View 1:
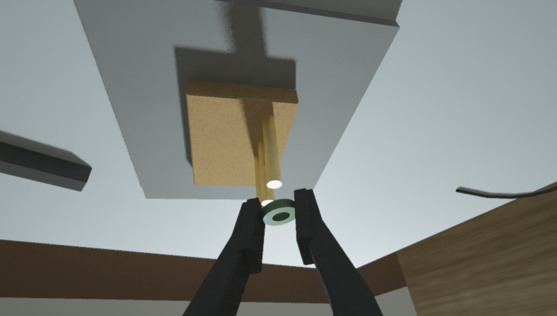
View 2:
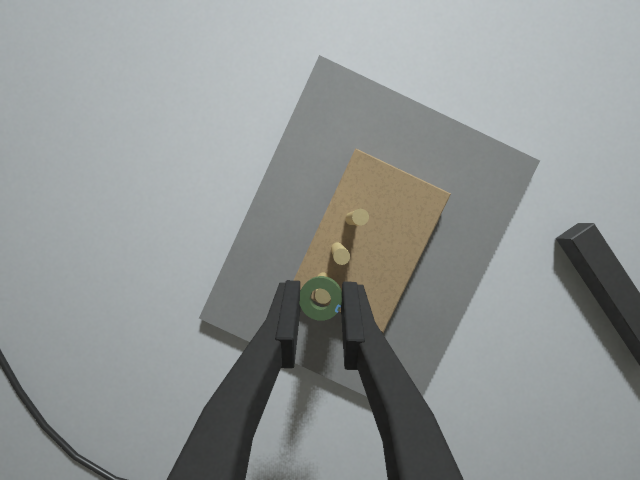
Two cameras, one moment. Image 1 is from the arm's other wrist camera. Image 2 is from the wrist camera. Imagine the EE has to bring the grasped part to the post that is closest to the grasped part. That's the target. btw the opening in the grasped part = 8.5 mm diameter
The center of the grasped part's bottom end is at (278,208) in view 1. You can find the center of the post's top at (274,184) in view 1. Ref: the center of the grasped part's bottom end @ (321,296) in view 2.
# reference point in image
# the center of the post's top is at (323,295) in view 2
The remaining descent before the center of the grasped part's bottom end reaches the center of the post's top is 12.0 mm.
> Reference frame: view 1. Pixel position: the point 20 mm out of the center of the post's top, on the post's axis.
(278,222)
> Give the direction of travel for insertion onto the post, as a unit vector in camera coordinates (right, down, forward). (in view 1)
[-0.09, -0.80, 0.60]
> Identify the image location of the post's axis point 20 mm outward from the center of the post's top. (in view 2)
(323,306)
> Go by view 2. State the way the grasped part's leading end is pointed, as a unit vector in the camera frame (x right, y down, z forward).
[0.14, -0.05, 0.99]
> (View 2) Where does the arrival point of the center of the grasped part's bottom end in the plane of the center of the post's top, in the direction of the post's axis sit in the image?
(321,290)
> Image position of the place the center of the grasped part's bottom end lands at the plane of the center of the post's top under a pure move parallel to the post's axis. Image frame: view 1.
(276,186)
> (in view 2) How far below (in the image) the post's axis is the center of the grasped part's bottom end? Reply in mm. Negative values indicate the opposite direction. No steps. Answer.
-2.1
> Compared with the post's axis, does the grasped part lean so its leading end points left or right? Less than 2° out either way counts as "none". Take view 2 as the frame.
Right
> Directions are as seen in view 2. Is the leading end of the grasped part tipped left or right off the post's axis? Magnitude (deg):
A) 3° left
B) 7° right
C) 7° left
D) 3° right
B
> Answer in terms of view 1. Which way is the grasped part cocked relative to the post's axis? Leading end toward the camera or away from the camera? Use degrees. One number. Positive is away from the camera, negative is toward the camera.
2
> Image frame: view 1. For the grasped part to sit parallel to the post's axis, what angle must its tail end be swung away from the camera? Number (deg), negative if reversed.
2
